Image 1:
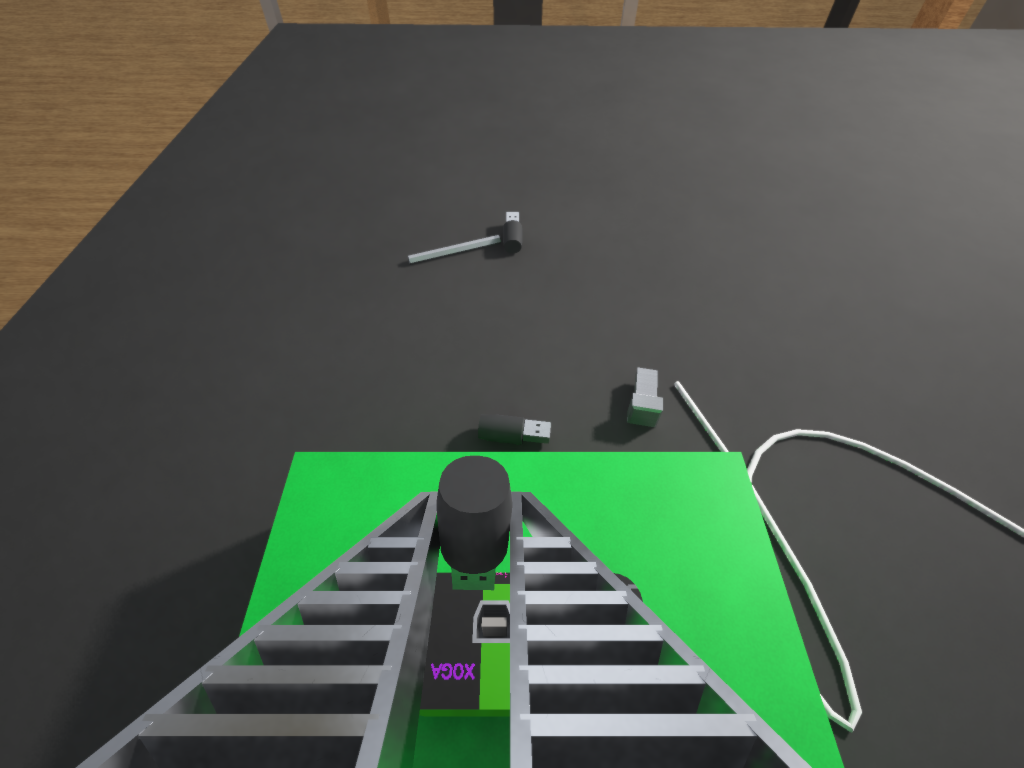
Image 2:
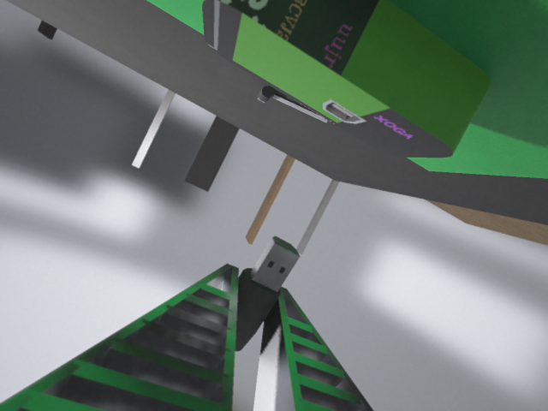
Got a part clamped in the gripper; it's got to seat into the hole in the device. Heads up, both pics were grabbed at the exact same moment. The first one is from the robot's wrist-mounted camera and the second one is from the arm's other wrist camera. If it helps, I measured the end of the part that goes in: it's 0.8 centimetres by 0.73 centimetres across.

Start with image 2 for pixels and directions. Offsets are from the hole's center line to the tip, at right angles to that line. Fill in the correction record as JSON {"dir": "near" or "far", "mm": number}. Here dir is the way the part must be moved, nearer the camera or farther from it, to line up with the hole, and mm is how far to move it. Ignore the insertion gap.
{"dir": "near", "mm": 1.4}
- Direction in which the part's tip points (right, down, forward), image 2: [0.51, -0.85, -0.14]
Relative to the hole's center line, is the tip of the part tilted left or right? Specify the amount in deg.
Right, 4.6°
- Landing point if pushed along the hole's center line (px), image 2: x=349, y=119
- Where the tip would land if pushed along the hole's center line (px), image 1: x=482, y=619
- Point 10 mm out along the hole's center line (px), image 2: x=323, y=147
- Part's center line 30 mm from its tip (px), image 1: x=474, y=489
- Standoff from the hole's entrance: 0.0376 m
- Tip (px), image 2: x=285, y=244
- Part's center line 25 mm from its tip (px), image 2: x=239, y=317
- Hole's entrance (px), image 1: x=494, y=621
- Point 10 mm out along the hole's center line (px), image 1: x=493, y=611
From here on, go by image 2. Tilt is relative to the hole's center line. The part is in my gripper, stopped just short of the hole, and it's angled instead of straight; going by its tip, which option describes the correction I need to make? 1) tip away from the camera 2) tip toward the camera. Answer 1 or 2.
1
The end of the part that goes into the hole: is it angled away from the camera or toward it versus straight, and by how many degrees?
Toward the camera, 4.8°
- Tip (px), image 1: x=474, y=571
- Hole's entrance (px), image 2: x=341, y=113
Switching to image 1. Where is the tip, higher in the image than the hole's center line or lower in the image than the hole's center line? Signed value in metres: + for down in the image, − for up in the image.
-0.0005
